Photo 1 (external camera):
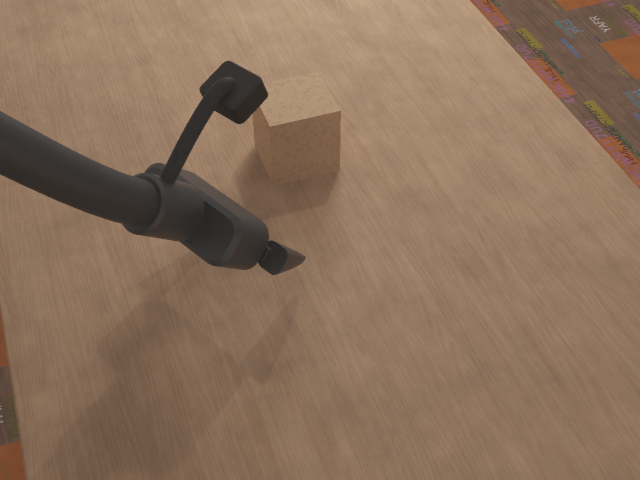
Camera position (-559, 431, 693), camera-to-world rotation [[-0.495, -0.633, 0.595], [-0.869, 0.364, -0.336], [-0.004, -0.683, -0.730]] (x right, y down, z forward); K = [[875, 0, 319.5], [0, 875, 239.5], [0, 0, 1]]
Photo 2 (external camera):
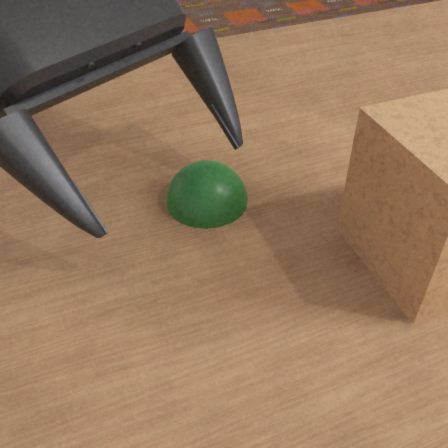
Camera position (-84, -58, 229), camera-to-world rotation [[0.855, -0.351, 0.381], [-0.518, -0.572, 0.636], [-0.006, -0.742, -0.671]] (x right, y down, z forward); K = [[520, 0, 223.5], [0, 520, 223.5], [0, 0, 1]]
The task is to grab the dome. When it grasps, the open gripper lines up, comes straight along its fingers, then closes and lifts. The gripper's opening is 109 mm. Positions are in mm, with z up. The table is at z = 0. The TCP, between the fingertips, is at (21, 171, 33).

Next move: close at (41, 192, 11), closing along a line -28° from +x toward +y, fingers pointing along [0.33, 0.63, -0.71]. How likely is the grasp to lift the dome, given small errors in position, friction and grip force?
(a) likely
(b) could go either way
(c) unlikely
a
